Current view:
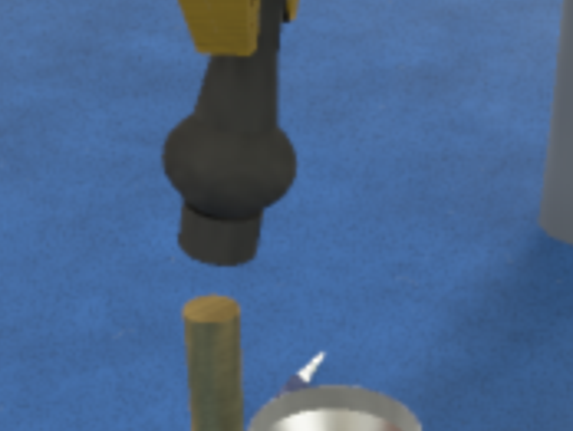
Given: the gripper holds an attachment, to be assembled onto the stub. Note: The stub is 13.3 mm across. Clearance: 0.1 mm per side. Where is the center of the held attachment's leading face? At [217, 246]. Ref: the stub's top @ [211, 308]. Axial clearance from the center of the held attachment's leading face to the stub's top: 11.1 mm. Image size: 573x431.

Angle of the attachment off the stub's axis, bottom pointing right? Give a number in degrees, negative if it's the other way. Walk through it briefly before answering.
Bottom at [217, 246]
30 mm back along its center line: [234, 124]
If it were straight, that would be at [211, 122]
The difference has a component of 23.6 px right
At about 4.58 px/mm, that's 23.6 / 4.58 = 5.2 mm
Its top leans asin(5.2 / 30) = 10° that way, so its bottom points left
Answer: -10

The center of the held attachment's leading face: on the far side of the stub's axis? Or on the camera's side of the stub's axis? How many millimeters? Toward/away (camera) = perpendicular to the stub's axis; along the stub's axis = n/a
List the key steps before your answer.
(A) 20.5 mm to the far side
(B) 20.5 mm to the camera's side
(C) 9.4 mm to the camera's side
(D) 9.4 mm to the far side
Bottom at [217, 246], stub at [211, 308]
Gap along the axis ≈ 11.1 mm
Pushed straight on, it lands at [219, 289]
Its miss has a component of 19.3 px away from the camera
Scale that way ≈ 2.06 px/mm
Offset = 19.3 / 2.06 = 9.4 mm
Answer: D

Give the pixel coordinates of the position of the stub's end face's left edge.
[182, 310]

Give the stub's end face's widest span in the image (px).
57

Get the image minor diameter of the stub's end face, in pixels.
28

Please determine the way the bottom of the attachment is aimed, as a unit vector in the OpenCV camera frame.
[-0.12, 0.78, 0.62]

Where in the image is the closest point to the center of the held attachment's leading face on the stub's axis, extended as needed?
[208, 266]
